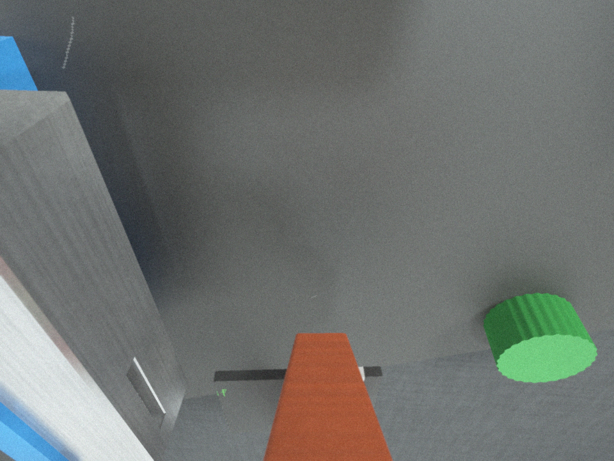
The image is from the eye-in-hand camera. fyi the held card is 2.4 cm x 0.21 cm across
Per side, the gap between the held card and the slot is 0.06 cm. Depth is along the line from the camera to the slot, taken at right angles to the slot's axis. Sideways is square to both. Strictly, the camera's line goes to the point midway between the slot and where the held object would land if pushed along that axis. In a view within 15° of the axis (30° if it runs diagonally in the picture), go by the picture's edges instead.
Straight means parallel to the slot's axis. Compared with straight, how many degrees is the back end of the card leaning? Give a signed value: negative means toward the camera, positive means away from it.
+2.5°
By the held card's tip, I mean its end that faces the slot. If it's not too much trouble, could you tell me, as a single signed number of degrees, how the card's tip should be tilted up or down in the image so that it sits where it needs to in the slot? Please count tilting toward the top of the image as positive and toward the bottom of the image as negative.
+6.0°
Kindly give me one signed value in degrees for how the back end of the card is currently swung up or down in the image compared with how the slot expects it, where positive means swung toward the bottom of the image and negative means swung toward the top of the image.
-6.0°
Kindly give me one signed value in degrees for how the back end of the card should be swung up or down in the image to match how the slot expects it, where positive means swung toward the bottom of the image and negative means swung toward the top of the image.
+6.0°
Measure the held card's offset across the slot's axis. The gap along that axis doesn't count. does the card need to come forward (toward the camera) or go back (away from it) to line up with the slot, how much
back, 2.9 mm
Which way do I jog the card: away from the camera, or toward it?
away
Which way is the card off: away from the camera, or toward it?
toward
